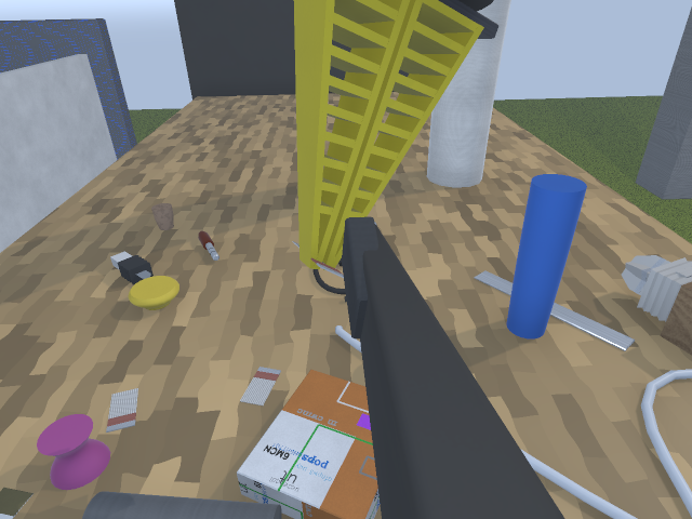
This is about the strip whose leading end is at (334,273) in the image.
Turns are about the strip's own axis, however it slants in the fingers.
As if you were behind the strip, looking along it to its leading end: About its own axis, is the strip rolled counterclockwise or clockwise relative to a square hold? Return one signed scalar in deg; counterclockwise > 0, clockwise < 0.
16

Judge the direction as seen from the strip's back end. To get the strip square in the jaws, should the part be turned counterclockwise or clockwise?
Clockwise

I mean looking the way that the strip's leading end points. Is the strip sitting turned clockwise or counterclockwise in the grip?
Counterclockwise
